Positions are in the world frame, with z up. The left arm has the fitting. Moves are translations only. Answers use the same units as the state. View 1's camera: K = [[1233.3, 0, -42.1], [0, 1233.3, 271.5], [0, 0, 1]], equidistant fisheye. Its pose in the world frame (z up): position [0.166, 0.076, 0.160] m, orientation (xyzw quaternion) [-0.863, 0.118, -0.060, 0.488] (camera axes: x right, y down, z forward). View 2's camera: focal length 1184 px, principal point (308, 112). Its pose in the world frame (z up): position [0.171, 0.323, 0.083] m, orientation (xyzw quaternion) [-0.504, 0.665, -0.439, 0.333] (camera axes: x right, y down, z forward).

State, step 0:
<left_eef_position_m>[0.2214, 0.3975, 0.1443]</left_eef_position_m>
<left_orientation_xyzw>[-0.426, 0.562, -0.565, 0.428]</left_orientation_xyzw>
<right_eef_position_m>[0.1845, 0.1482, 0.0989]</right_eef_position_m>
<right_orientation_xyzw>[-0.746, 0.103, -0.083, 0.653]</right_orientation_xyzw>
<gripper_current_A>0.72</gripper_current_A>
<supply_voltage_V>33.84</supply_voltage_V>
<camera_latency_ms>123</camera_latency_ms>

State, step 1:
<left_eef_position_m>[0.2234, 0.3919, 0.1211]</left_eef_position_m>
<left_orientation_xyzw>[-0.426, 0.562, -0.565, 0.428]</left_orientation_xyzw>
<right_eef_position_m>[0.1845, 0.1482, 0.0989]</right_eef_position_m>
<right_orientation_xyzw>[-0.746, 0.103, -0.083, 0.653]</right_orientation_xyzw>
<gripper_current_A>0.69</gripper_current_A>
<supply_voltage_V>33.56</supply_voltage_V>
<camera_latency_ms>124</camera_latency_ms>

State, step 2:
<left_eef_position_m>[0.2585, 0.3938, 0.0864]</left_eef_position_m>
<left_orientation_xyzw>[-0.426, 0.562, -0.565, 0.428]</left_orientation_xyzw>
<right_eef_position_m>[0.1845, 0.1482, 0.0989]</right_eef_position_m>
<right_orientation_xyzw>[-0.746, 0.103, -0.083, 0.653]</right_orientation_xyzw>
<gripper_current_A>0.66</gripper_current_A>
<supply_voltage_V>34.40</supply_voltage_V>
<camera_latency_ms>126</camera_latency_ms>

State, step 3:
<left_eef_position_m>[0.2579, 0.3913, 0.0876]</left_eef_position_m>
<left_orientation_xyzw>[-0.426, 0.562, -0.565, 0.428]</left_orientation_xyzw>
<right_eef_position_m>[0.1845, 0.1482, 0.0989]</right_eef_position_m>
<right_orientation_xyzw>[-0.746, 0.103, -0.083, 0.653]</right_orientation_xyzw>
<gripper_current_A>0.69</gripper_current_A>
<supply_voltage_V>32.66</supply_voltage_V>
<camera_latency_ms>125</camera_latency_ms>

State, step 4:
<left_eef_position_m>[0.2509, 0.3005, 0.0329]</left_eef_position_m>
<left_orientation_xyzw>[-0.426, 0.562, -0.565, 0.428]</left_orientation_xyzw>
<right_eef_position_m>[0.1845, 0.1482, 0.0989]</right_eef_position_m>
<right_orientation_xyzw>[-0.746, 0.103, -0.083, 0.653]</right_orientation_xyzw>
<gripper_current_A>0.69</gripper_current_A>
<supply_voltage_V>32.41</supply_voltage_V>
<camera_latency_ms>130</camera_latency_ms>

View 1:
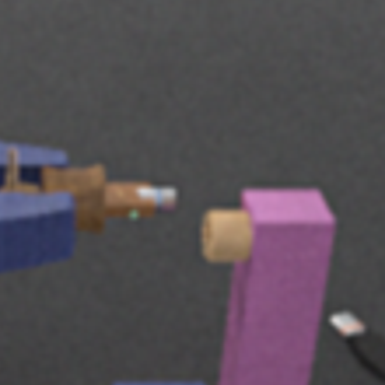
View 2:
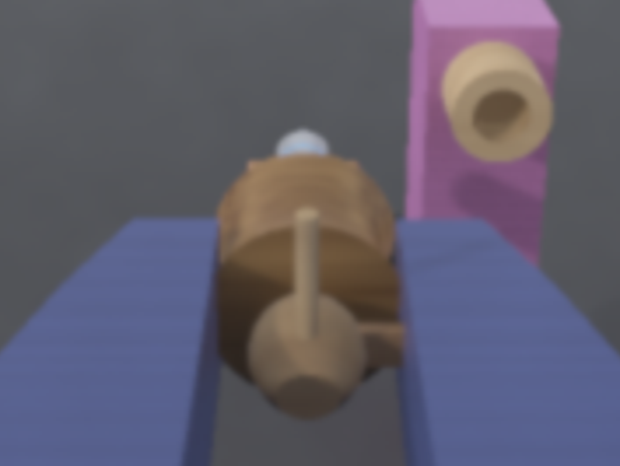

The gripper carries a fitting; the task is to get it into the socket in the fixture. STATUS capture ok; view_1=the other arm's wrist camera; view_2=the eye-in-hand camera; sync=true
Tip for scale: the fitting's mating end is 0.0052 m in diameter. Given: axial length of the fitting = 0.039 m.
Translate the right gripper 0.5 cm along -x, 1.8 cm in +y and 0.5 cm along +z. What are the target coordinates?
[0.1795, 0.1662, 0.1039]
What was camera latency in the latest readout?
130 ms
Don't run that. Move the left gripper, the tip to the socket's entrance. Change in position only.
[-0.0013, -0.0205, 0.0023]
